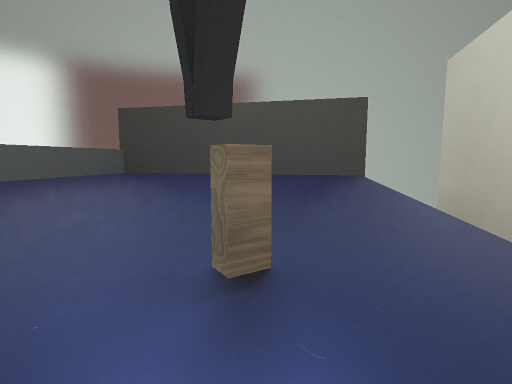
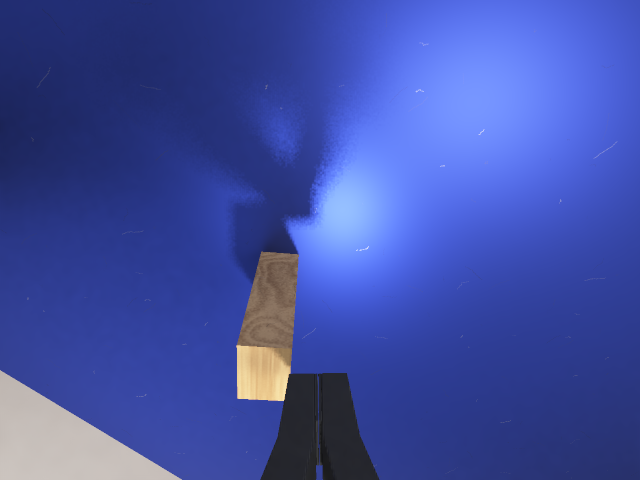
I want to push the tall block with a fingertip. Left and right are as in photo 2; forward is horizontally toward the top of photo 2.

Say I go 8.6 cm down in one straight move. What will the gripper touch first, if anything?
The tall block
